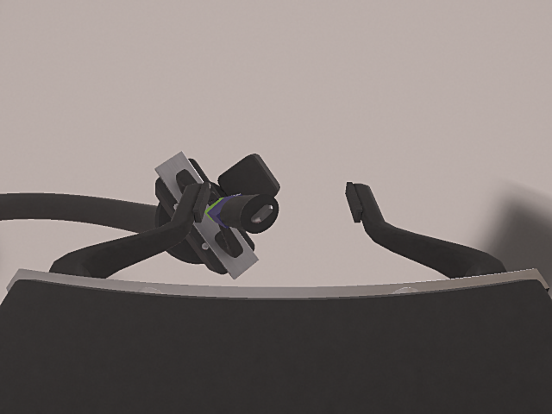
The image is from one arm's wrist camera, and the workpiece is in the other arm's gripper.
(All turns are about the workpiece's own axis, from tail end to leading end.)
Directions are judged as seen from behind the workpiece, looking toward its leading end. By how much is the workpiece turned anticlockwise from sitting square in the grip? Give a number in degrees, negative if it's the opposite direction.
-6

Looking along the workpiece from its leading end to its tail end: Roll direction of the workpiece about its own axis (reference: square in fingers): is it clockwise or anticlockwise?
Anticlockwise

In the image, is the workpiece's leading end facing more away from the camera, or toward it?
Toward
